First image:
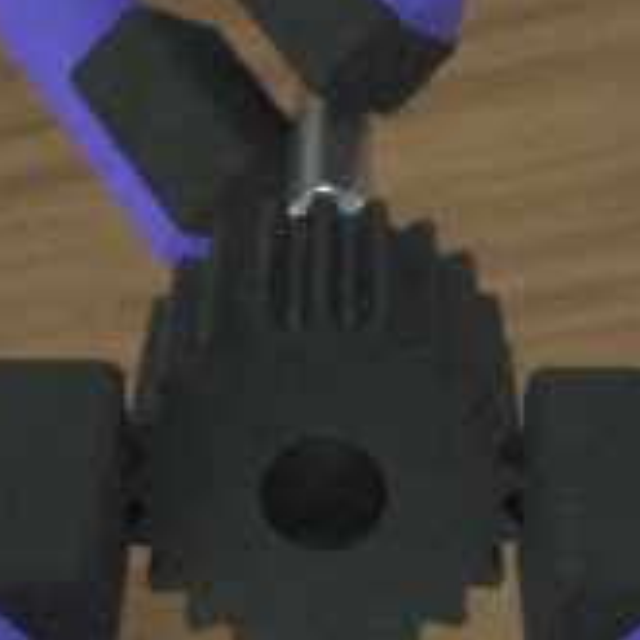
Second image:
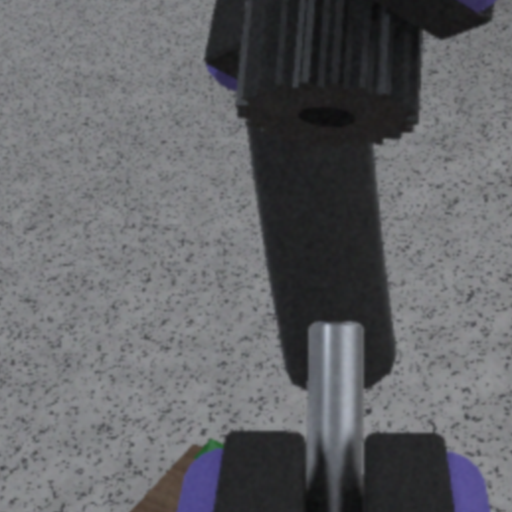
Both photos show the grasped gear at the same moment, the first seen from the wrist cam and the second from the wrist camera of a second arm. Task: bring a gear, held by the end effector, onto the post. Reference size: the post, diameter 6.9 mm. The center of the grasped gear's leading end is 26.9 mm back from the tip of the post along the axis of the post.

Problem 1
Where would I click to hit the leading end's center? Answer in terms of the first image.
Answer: (326, 362)
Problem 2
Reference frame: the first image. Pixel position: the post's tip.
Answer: (329, 231)
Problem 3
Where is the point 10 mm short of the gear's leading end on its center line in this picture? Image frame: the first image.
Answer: (324, 446)
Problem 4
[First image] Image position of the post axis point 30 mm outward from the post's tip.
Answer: (325, 414)
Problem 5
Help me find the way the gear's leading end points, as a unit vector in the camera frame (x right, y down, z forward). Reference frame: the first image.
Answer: [0.00, -0.25, 0.97]
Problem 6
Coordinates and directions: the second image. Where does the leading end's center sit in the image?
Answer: (326, 117)
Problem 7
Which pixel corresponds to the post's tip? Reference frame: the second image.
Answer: (336, 324)
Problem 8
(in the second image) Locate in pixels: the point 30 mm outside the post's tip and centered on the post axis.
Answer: (339, 98)
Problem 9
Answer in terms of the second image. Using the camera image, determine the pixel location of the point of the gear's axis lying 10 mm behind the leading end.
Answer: (331, 47)
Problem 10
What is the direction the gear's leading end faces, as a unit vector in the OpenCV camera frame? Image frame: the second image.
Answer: [-0.07, 0.94, -0.33]
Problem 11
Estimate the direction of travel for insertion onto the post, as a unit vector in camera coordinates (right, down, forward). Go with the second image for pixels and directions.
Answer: [-0.01, 0.96, -0.28]
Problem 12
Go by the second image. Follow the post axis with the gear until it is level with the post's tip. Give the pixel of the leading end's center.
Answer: (323, 322)
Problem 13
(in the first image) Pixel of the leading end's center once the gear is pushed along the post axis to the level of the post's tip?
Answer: (330, 206)
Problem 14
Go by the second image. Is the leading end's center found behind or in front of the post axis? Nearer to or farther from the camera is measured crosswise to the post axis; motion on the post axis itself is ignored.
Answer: in front
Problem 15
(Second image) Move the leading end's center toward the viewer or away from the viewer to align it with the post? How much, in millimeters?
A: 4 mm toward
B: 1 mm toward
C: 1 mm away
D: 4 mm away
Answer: C
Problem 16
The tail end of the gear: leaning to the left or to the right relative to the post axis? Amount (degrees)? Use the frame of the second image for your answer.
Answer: right, 3°
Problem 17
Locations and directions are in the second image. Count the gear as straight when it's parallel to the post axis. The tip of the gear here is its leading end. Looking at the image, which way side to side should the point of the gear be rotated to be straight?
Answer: Right
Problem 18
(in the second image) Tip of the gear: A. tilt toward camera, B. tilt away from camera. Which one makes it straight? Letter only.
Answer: B
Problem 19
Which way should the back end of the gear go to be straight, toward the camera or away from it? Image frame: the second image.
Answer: Toward the camera, by 3°.
